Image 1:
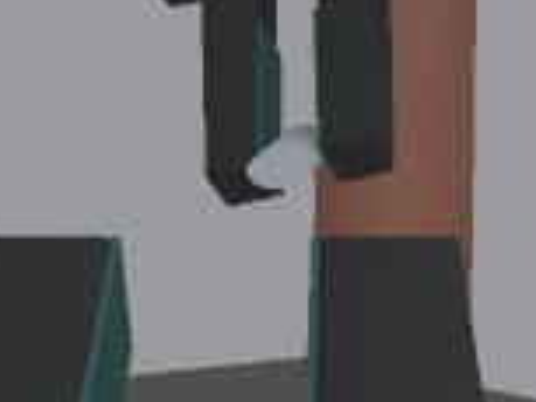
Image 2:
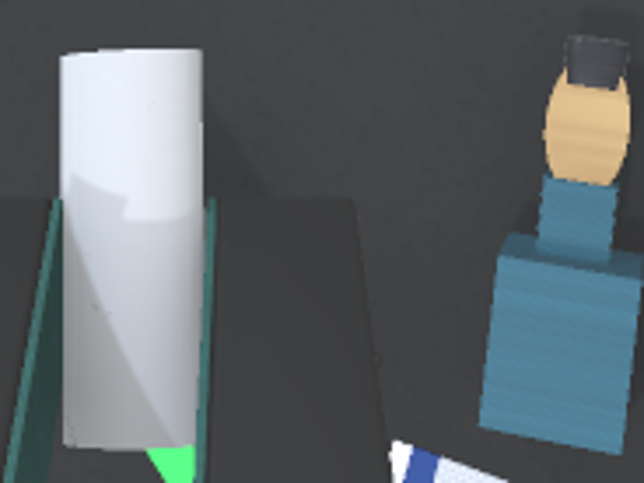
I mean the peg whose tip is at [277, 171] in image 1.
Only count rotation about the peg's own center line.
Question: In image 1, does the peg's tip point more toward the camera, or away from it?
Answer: Toward
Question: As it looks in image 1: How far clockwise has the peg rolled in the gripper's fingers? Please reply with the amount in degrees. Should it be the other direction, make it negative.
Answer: 15
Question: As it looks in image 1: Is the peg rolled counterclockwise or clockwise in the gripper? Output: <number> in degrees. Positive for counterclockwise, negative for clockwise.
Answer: -15
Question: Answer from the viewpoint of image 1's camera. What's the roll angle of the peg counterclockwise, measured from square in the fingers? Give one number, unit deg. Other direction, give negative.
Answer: -15
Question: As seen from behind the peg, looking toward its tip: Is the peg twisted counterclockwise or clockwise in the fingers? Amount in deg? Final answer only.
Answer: Counterclockwise, 15°
